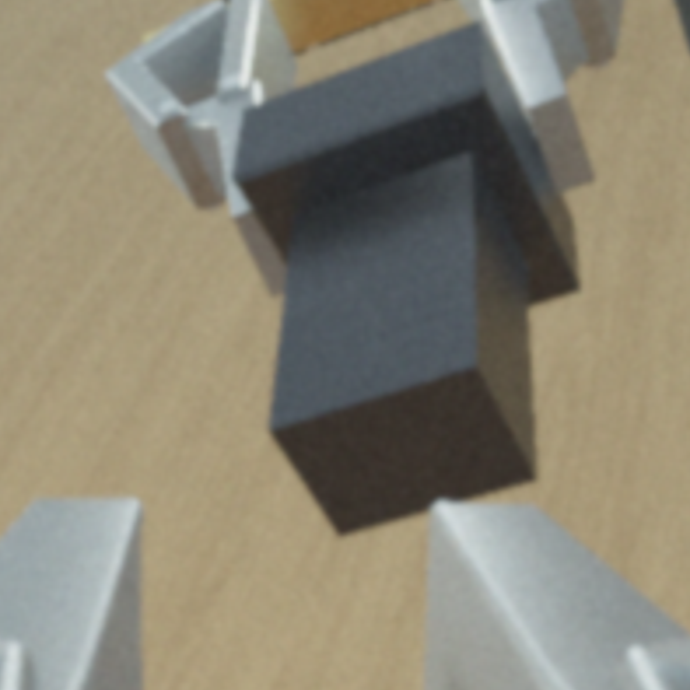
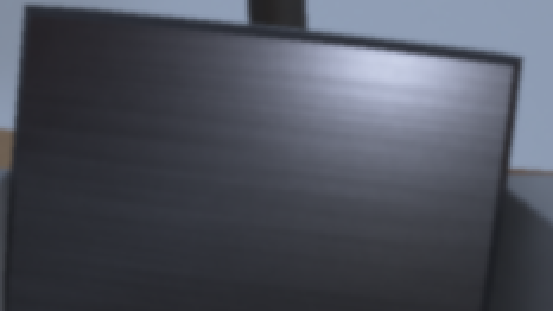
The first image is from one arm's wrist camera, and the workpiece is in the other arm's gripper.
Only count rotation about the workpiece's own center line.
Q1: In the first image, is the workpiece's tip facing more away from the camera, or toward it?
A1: Toward
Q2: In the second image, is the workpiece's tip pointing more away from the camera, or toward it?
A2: Away
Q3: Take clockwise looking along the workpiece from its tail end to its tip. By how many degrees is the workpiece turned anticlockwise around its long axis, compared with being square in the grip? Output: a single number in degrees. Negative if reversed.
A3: -5.0
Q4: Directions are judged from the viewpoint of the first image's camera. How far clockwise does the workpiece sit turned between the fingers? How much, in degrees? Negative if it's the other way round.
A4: -5.0
